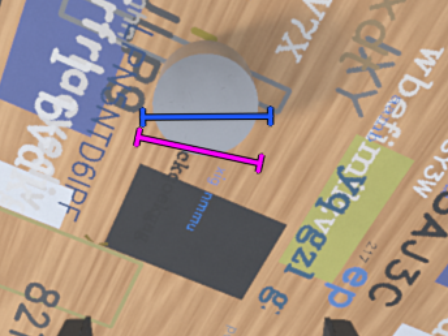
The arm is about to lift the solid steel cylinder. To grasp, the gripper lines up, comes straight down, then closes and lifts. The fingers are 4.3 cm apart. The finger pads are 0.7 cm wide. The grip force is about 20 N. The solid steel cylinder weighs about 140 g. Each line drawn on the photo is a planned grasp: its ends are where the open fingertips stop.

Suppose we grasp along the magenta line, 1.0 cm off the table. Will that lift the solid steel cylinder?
No
